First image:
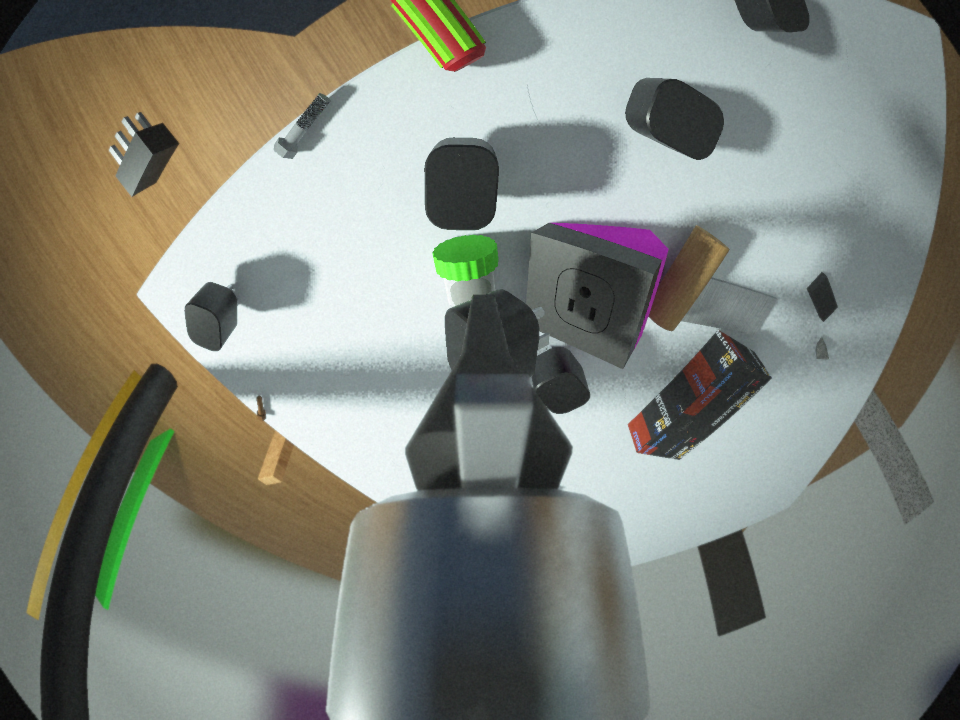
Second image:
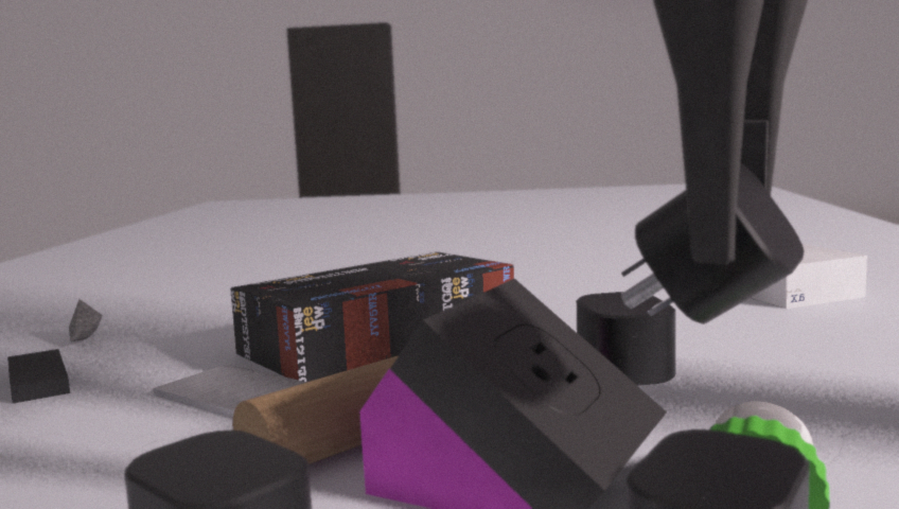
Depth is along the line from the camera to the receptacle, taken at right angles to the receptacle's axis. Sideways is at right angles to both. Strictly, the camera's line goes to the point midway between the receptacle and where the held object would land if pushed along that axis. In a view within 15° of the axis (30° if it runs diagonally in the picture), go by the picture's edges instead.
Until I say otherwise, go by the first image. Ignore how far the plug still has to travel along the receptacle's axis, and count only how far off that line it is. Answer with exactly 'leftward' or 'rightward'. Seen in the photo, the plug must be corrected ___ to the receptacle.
rightward
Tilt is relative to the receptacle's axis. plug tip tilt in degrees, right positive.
15
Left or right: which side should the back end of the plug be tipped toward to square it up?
Right
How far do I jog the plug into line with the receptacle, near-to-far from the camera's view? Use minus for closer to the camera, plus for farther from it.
+2 mm
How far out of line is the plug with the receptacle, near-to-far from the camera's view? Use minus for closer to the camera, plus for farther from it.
-2 mm
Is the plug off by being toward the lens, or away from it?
Toward the lens, 2 mm.
